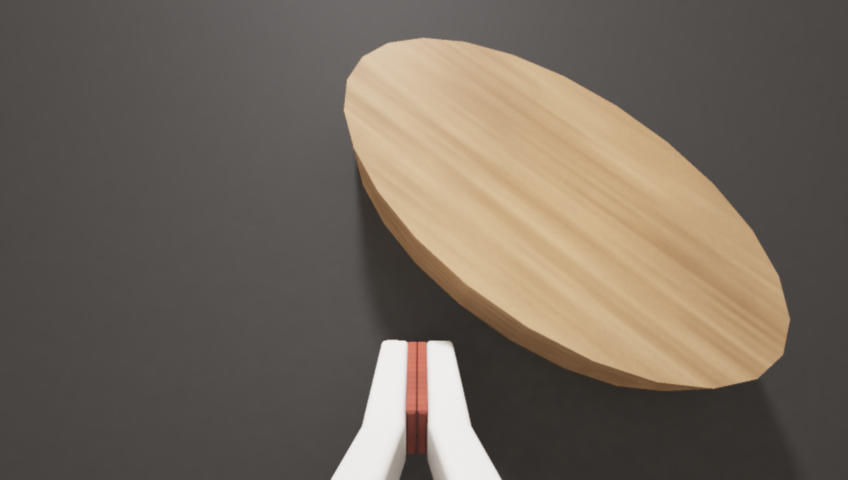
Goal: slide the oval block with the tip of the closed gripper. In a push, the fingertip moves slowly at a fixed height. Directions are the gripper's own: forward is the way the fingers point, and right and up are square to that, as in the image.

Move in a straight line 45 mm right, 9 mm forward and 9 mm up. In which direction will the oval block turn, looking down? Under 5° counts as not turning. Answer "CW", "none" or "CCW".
CCW

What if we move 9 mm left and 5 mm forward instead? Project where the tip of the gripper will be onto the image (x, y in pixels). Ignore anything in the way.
[384, 348]

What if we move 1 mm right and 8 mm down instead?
[421, 383]
